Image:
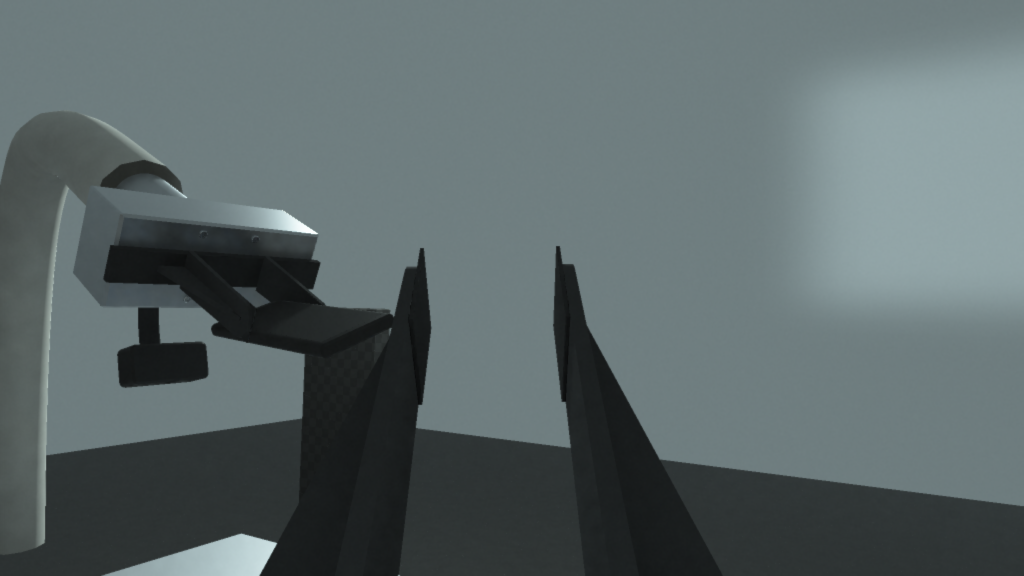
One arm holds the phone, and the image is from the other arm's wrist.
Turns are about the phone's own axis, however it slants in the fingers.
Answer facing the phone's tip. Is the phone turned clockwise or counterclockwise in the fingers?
counterclockwise

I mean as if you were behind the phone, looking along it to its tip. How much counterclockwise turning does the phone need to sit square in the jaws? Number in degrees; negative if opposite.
+20

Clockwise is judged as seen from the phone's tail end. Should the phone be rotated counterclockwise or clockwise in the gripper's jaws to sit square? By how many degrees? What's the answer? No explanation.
20° counterclockwise

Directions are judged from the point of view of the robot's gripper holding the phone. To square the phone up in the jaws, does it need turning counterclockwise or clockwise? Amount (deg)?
20° counterclockwise
